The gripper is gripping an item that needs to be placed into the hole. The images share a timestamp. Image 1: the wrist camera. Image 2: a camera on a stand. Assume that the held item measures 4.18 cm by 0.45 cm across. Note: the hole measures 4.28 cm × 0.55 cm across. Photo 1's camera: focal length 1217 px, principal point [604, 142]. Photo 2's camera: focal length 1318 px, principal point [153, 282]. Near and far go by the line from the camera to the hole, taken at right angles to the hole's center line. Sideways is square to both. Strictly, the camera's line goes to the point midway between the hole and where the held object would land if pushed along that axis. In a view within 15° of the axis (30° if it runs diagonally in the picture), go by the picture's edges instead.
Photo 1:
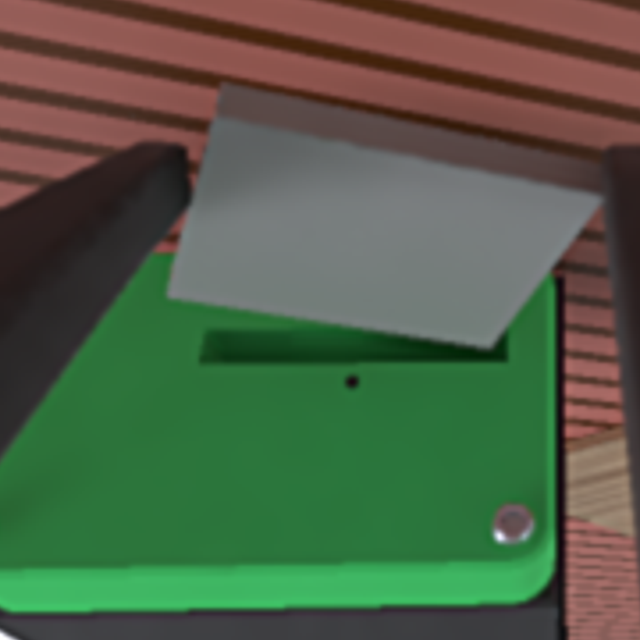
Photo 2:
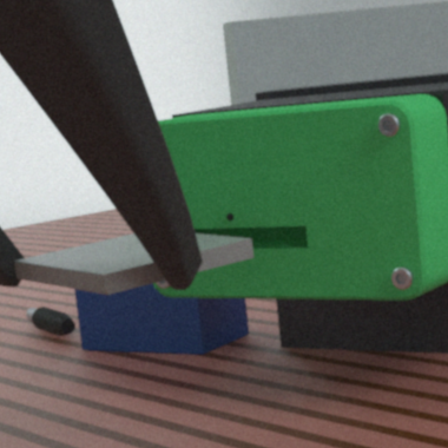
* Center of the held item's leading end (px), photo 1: [337, 308]
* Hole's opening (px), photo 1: [355, 345]
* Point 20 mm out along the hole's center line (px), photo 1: [335, 280]
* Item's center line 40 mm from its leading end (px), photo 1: [421, 142]
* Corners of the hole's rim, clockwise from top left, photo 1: [204, 328], [508, 326], [507, 362], [198, 364]
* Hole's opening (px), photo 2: [232, 238]
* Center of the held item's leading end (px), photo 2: [200, 242]
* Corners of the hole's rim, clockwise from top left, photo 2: [163, 229], [306, 225], [308, 248], [165, 250]
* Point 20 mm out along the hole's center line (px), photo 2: [188, 252]
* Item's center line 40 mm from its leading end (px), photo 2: [58, 276]
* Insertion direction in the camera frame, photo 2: [0.58, -0.19, 0.79]
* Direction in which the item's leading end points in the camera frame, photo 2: [0.83, -0.21, 0.52]
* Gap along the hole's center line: 14.9 mm
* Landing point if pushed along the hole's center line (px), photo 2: [233, 232]
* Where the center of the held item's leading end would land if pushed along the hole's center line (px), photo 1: [352, 355]
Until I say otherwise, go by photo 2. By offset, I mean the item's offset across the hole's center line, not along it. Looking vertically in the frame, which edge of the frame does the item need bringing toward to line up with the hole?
The bottom edge
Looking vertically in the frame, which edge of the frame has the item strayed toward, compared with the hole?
The top edge
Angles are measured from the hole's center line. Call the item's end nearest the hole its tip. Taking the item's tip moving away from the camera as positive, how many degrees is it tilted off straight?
-20°
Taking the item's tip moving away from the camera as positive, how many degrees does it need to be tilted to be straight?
20°
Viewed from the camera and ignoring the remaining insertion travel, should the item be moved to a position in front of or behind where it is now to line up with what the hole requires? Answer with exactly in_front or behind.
behind
